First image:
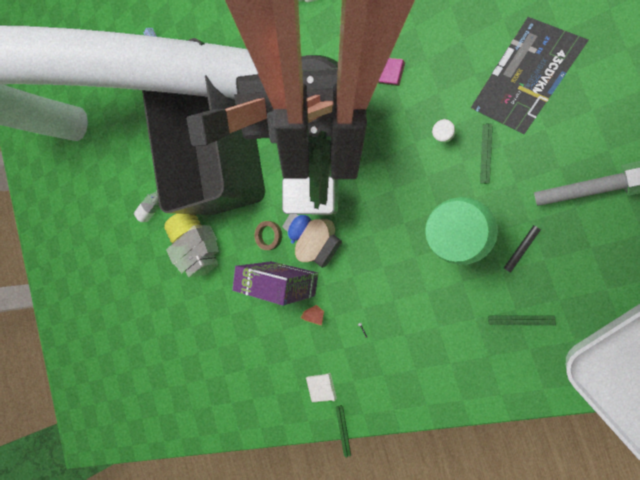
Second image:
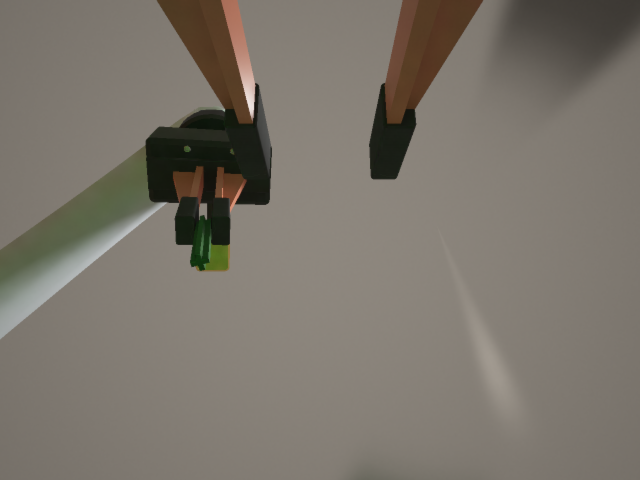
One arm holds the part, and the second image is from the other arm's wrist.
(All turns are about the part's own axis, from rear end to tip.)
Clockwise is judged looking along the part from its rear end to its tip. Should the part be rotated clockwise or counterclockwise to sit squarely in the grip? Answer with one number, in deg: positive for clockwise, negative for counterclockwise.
-16

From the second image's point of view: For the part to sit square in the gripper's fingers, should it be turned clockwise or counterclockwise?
Clockwise

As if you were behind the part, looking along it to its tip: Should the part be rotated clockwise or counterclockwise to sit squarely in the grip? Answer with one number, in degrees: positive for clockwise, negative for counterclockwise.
-16

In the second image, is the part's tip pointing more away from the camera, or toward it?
Toward
